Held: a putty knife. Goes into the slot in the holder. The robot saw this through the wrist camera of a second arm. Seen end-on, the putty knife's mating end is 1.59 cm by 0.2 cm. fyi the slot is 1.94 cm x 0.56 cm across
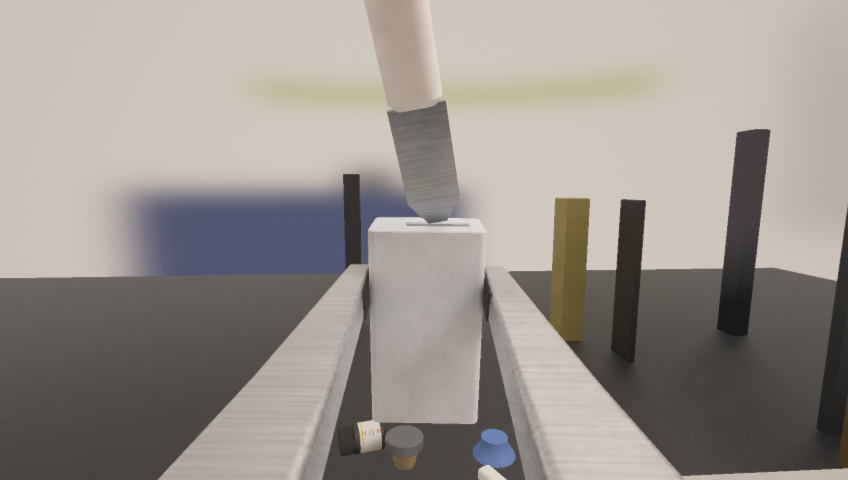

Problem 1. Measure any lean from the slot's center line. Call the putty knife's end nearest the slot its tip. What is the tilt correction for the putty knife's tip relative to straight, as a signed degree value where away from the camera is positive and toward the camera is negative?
-19°
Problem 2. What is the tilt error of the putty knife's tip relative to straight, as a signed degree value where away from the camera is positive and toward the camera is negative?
+19°
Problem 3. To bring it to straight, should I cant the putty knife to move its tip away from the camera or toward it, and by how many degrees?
Tip toward the camera, 19°
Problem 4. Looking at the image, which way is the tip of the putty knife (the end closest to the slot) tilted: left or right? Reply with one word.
right
